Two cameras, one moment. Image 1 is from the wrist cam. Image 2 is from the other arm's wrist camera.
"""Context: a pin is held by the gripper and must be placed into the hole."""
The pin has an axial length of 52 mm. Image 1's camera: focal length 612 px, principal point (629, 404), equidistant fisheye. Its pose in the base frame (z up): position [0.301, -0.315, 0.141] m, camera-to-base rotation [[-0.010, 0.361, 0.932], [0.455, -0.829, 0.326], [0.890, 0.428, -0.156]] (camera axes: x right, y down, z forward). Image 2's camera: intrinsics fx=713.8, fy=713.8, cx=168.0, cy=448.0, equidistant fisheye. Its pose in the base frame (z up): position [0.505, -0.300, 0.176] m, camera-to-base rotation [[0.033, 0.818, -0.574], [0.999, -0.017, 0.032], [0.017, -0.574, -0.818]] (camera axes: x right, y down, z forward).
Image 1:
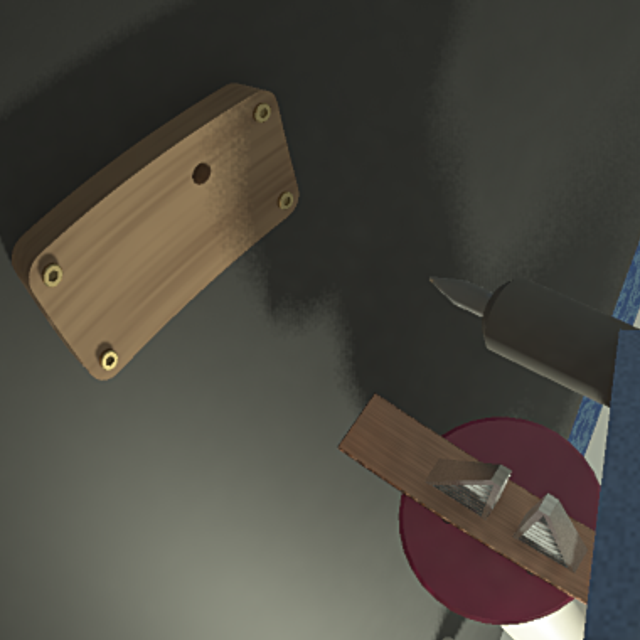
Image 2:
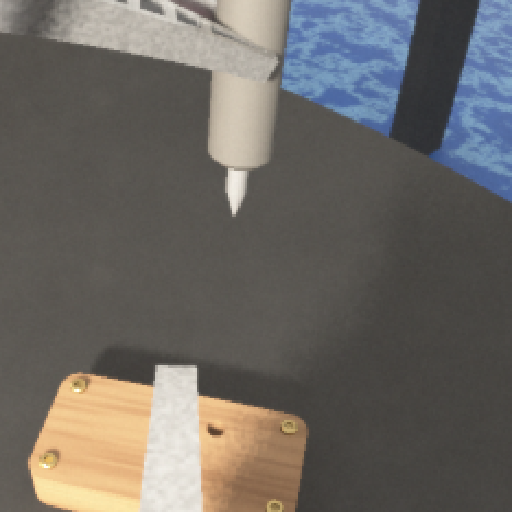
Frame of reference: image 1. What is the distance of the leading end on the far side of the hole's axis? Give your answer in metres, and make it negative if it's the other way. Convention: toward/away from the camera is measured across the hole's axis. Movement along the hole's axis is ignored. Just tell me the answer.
-0.0011
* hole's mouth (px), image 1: (201, 173)
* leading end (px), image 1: (430, 278)
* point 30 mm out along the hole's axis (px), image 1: (275, 205)
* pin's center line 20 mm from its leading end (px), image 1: (530, 324)
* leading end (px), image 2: (234, 214)
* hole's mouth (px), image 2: (215, 428)
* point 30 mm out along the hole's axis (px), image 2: (224, 357)
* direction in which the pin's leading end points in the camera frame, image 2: [-0.02, 0.57, 0.82]
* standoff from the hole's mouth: 0.0735 m
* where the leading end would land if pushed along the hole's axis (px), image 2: (212, 426)
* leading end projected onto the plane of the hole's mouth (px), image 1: (197, 174)
